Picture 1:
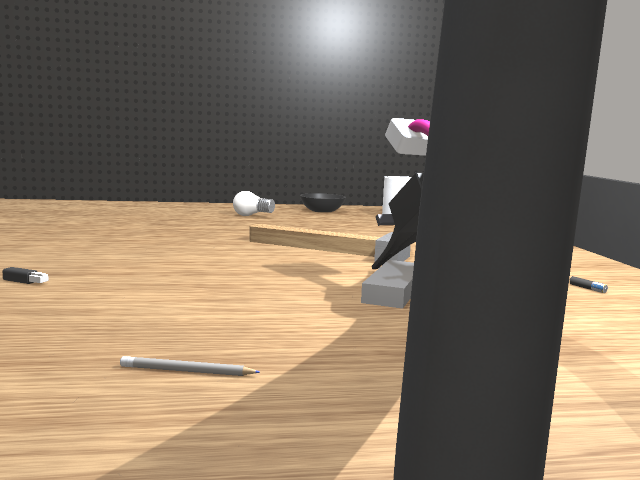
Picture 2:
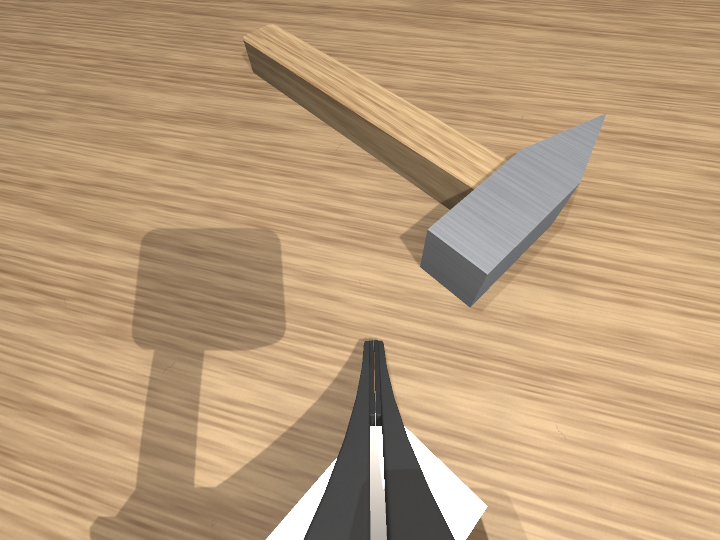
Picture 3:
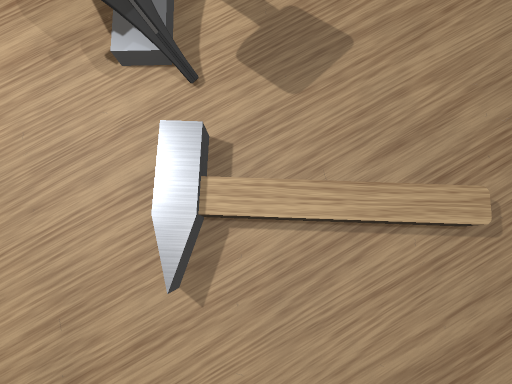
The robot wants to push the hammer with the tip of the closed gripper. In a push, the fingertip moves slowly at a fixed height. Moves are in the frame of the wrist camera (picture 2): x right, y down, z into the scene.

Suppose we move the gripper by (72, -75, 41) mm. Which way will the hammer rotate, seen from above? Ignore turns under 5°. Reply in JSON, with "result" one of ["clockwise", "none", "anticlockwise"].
{"result": "none"}

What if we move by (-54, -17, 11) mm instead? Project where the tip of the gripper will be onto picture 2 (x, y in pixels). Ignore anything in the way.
(256, 302)
